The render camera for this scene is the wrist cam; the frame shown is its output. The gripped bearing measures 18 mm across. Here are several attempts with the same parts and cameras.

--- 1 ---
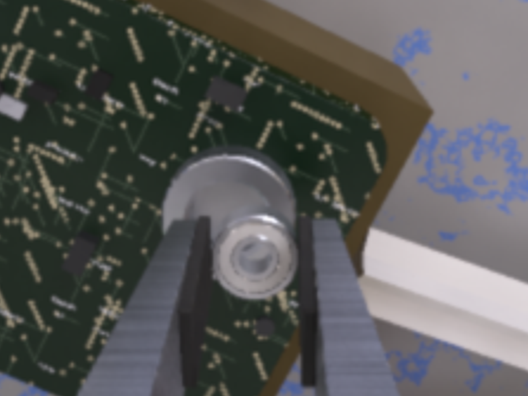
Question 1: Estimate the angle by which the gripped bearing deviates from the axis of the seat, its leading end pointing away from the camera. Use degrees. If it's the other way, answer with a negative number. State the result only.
+3

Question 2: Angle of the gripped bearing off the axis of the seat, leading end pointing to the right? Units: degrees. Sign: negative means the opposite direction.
-2

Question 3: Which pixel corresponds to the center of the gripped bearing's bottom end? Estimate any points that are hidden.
[255, 245]

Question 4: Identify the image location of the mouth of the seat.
[228, 220]

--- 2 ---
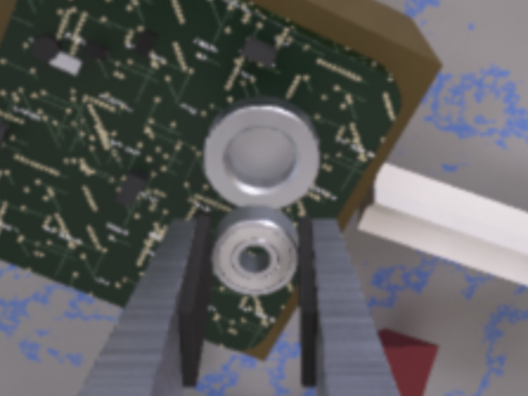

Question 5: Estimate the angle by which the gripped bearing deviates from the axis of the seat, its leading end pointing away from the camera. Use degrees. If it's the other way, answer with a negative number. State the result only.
0

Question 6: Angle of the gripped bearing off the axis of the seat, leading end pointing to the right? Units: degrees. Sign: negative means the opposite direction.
0

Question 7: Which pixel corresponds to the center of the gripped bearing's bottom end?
[256, 241]

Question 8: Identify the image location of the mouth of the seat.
[261, 160]

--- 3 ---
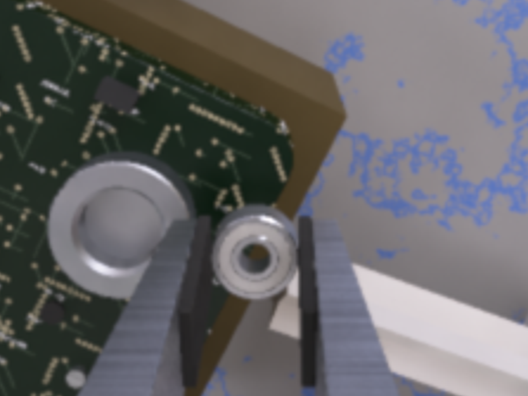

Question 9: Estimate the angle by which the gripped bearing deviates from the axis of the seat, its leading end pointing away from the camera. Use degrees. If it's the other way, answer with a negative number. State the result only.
0

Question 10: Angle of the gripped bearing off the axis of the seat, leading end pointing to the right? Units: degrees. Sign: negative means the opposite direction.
0

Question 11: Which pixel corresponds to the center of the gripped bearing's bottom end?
[256, 244]

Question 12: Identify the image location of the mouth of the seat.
[118, 232]

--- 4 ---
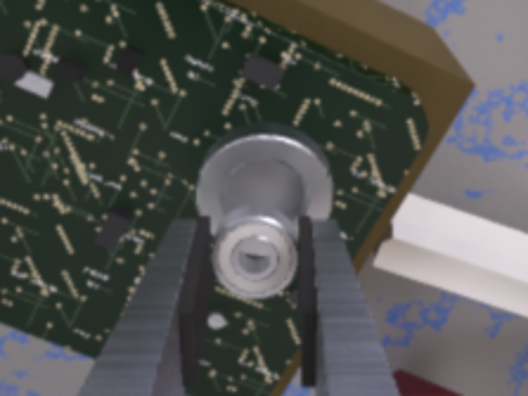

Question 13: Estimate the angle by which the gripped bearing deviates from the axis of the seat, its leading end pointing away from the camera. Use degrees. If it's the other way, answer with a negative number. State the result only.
+8

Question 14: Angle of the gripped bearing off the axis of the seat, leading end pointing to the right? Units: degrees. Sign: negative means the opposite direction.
+1

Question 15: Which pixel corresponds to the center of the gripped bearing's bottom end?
[256, 244]

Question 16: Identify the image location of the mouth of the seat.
[264, 198]

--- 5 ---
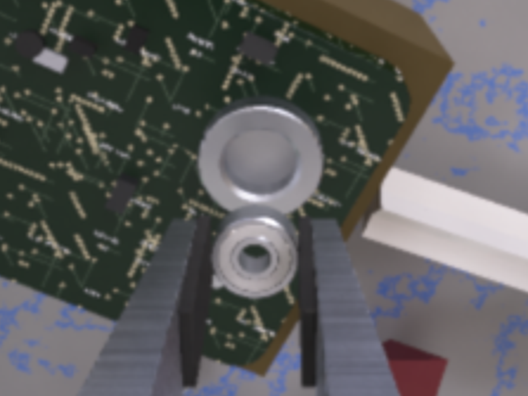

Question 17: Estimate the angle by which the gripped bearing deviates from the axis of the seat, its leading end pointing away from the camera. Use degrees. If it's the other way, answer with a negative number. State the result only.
+6

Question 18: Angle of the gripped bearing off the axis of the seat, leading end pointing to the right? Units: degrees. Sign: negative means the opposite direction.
0

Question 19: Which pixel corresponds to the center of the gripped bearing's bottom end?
[256, 243]

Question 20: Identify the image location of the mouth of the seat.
[260, 165]

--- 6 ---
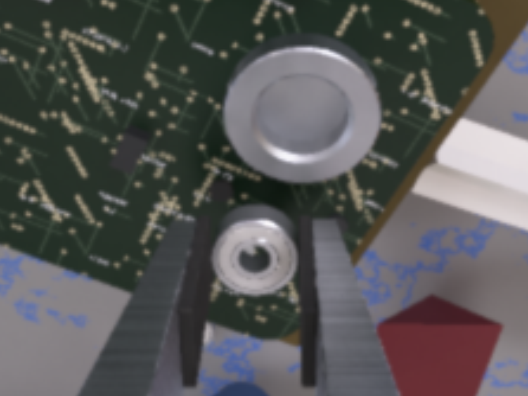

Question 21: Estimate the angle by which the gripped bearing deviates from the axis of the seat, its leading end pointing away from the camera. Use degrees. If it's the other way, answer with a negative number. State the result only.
+7

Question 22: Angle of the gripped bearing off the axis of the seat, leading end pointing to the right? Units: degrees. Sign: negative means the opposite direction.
-1

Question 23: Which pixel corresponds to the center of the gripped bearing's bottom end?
[256, 241]

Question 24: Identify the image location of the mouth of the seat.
[302, 119]

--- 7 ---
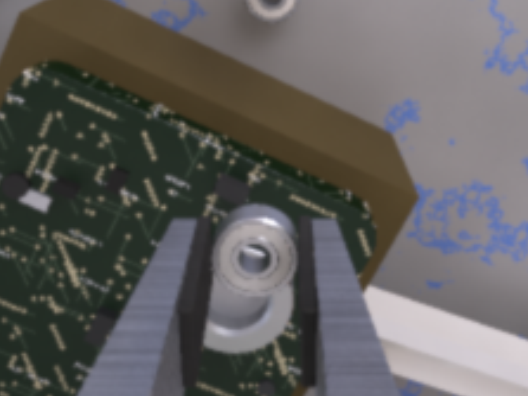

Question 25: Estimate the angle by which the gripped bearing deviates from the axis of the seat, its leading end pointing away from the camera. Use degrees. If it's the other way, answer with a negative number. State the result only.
0

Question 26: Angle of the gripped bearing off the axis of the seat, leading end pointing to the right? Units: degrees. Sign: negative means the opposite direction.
0

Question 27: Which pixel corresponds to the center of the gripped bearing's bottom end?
[256, 243]

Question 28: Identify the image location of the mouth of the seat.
[233, 301]

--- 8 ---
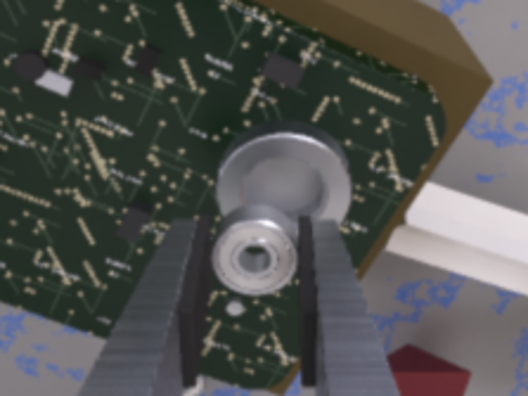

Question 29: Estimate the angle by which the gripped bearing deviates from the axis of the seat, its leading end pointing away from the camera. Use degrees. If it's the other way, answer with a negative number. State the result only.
+3

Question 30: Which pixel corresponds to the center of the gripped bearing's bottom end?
[256, 241]

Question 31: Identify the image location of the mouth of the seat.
[284, 194]
